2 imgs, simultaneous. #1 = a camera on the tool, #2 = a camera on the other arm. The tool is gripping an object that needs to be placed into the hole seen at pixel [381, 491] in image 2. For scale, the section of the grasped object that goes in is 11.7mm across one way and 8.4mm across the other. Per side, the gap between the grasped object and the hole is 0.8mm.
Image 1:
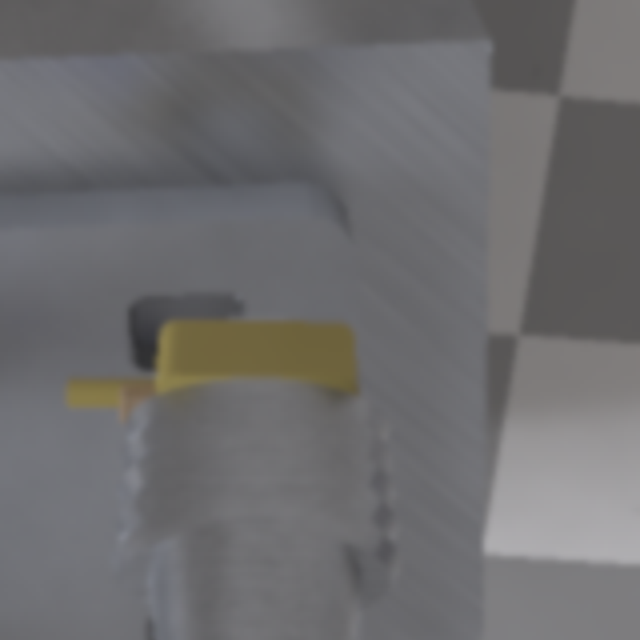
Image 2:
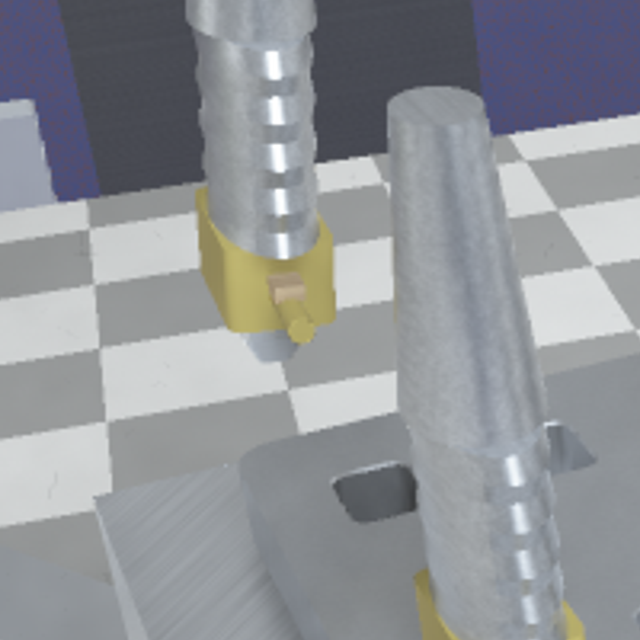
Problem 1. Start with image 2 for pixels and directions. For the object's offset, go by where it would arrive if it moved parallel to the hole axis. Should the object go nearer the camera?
Yes
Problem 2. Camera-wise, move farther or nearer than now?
Nearer
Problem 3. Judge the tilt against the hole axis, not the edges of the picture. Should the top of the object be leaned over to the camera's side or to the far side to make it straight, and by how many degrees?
To the far side, 2 degrees.
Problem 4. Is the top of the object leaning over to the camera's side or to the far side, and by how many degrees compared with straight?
To the camera's side, 2 degrees.
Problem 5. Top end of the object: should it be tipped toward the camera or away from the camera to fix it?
away
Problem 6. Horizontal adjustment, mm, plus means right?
10.6 mm
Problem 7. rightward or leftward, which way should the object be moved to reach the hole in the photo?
rightward
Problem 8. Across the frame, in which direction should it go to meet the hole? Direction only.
right
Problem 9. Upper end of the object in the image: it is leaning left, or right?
right
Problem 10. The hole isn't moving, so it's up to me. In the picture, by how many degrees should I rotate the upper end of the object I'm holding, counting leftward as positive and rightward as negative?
6°
